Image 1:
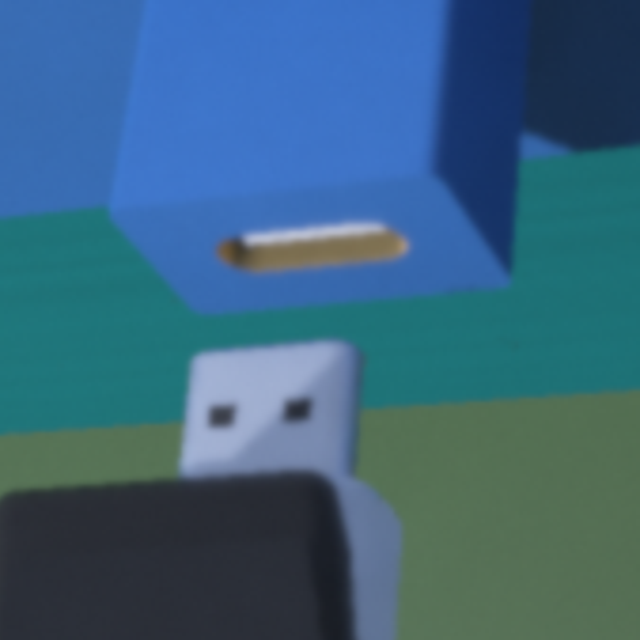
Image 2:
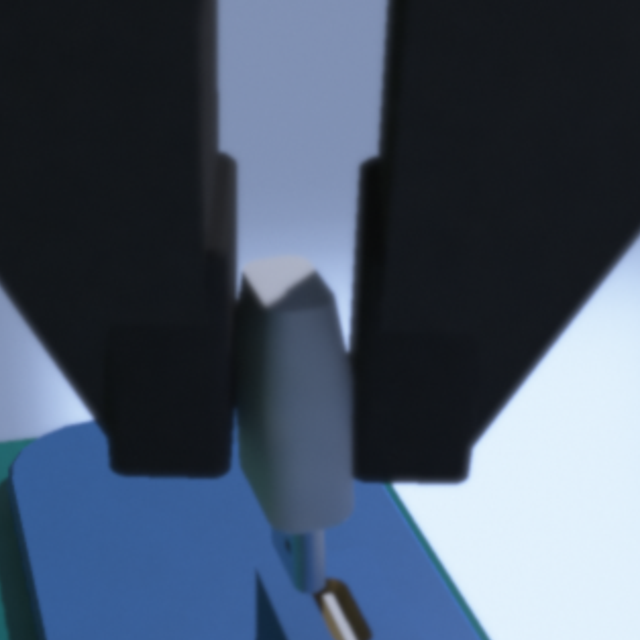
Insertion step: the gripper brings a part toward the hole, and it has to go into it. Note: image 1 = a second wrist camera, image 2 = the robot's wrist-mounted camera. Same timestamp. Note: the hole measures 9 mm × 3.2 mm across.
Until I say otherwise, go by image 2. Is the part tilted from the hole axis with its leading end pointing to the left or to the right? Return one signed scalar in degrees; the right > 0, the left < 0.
+3
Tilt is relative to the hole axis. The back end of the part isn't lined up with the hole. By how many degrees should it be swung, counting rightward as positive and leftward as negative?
+3°
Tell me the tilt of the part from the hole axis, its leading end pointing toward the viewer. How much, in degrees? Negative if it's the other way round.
-1
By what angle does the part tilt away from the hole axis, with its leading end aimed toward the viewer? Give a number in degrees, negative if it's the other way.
-1
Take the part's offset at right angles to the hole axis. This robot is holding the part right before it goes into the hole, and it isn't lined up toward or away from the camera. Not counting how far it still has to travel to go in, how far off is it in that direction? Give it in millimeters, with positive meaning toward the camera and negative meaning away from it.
-1 mm
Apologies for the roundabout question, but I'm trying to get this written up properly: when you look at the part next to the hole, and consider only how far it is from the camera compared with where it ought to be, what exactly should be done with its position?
Move it closer to the camera
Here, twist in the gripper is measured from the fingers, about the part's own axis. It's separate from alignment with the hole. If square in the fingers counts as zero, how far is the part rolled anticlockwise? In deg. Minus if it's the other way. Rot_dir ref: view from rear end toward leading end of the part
+18
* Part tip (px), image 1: [278, 354]
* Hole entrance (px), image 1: [309, 248]
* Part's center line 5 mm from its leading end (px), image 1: [267, 460]
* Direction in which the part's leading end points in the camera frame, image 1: [0.12, -0.83, 0.54]
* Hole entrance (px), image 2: [340, 611]
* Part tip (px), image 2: [297, 563]
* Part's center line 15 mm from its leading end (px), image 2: [292, 399]
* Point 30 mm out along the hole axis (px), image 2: [359, 261]
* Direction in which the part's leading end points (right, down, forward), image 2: [0.02, 0.84, 0.54]
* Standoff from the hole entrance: 4 mm
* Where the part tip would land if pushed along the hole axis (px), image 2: [296, 599]
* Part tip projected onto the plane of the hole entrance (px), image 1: [287, 284]
